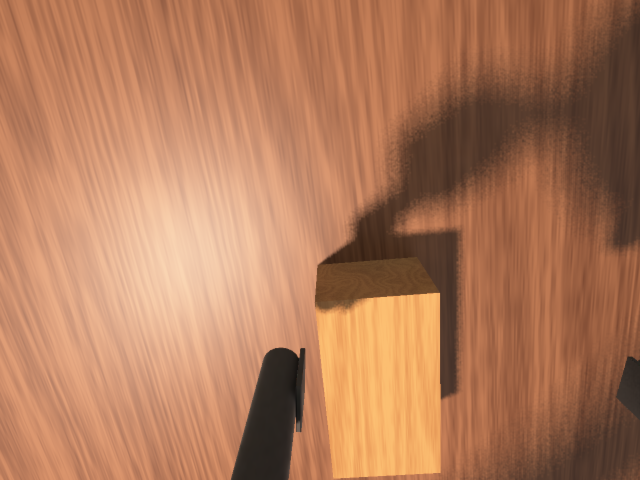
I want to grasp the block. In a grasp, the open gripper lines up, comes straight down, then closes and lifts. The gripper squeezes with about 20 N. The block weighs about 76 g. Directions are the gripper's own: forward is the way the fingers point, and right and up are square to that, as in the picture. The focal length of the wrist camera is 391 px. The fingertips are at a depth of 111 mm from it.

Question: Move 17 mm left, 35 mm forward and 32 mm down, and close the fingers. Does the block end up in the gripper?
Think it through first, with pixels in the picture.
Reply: Open fingertips: (266, 384) and (492, 390)
Their height above the table: 30 mm
Way in: clear.
The fingers overlap it by 6 mm from their tips.
Width at the pads: 44 mm
Once gripped, the pads press on it about 5° from head-on.
Weight: about 76 g
Center of mass: (376, 364), 2 mm horizontally from the middle of where it's gripped
The pads can hold that.
Answer: Yes
